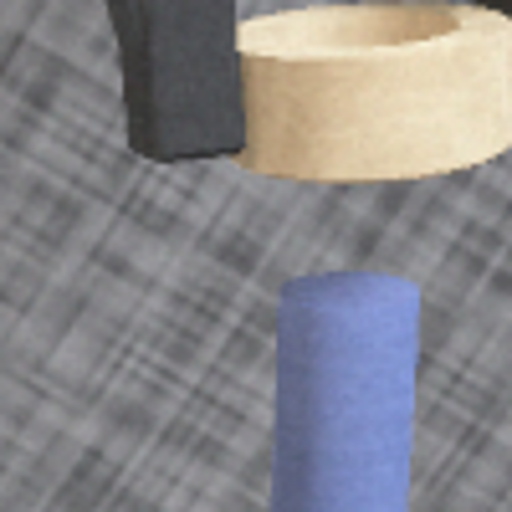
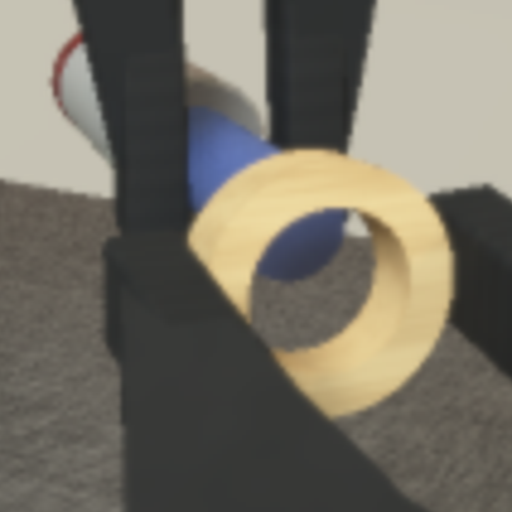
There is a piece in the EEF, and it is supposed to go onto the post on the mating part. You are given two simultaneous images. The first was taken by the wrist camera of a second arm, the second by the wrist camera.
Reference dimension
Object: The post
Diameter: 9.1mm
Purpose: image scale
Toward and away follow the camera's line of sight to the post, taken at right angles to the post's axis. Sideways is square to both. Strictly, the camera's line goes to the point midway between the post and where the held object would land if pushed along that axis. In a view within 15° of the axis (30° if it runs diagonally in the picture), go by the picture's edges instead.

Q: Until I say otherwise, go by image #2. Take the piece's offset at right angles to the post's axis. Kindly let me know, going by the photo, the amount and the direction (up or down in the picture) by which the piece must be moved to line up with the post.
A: Up, 2 mm
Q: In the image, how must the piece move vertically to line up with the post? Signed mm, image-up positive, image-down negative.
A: +2 mm
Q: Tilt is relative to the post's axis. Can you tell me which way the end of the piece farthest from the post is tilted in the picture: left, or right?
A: Right
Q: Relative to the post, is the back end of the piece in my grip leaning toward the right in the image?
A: Yes
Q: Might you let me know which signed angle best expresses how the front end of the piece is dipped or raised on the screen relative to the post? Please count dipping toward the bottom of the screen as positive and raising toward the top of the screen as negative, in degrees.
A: +2.1°
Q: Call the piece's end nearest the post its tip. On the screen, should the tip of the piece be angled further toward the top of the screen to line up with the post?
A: Yes
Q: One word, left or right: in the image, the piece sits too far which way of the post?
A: left
